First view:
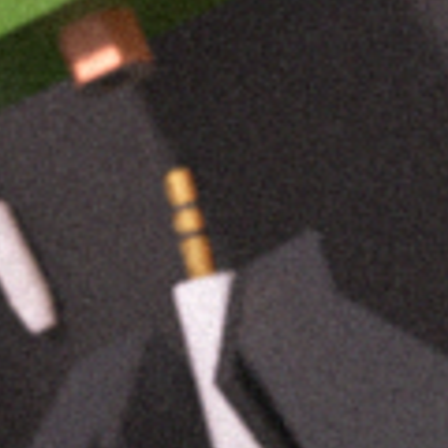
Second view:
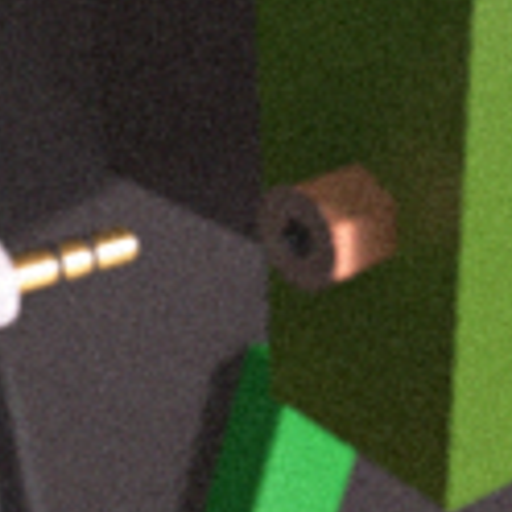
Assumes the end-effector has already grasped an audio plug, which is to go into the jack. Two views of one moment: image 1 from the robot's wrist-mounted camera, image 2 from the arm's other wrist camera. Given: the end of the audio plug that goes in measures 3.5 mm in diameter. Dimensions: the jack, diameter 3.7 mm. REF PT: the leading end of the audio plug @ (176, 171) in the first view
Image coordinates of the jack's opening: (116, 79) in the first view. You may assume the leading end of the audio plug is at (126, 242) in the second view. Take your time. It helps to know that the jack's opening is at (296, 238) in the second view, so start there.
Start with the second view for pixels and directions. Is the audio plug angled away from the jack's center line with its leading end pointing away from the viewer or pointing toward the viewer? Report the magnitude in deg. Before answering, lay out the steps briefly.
If it were straight, the audio plug would be seen about 62° from end-on
It's seen about 56° from end-on
Its tail end leans 62 - 56 = 6° toward the viewer, so its leading end points away from the viewer
Answer: Away, 6°
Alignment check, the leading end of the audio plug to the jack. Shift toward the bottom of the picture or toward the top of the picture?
Down
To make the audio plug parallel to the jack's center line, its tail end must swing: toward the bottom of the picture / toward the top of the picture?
Down
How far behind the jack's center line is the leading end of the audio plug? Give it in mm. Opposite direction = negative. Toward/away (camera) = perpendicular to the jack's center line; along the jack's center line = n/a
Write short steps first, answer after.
The second view: leading end at (126, 242), jack at (296, 238)
The first view: leading end at (176, 171), jack at (116, 79)
Let g be the gap along the axis, d the offset away from the second view's camera, and s the offset downward in the second view
s ≈ -5.2 mm
In the second view it looks 13.1 mm out along the axis: 0.82 g + 0.58 d + 0.02 s = 13.1
In the first view it looks 2.6 mm across the axis (right is positive): 0.77 d + 0.63 s = 2.6
Solving: g = 10.7 mm, d = 7.6 mm
Answer: +7.6
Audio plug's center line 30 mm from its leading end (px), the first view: (237, 408)
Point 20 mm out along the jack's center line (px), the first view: (181, 241)
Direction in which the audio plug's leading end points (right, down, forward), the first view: [-0.26, -0.96, 0.06]
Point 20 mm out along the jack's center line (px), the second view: (97, 319)
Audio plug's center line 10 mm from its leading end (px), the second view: (32, 268)
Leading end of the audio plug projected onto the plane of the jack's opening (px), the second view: (225, 203)
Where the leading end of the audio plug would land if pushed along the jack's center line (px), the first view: (144, 91)
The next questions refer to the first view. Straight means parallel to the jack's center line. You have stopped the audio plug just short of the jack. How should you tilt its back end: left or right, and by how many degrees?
Right, 7°
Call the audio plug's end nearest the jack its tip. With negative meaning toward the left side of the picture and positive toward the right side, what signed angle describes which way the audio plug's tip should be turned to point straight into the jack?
-7°
